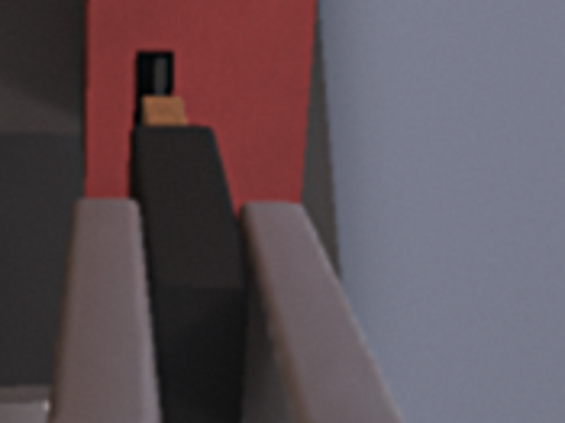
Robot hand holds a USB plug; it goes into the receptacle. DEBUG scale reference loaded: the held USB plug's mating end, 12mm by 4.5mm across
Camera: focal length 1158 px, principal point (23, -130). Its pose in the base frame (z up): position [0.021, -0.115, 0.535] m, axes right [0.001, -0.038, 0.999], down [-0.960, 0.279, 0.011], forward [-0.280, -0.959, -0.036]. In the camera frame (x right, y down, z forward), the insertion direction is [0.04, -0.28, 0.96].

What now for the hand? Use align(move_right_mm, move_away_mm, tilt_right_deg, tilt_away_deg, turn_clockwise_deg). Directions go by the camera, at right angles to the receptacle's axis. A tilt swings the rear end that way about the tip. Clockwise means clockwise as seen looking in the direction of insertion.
align(0.1, -0.2, 0, -1, 0)

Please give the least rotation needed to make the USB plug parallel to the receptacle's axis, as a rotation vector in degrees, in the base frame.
[0, 0, 0]

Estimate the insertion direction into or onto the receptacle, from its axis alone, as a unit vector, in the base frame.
[0.00, -1.00, 0.00]

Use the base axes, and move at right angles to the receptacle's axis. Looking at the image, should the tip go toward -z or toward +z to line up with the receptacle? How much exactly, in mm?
0.0 mm

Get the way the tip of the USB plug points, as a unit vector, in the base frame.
[0.01, -1.00, -0.01]

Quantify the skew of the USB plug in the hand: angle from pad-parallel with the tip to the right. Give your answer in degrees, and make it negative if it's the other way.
0
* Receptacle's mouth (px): (153, 94)
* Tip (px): (159, 140)
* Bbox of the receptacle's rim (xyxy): [132, 49, 175, 138]
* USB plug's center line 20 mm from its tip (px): (175, 240)
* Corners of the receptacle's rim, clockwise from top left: (135, 49), (175, 50), (171, 138), (132, 138)
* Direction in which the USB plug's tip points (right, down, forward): [0.03, -0.29, 0.96]
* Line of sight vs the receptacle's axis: 27°
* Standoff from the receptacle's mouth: 11.4 mm
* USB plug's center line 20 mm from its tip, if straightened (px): (174, 238)
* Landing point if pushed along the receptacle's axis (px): (153, 96)
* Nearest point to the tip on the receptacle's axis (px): (160, 139)
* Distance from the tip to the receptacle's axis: 0.2 mm
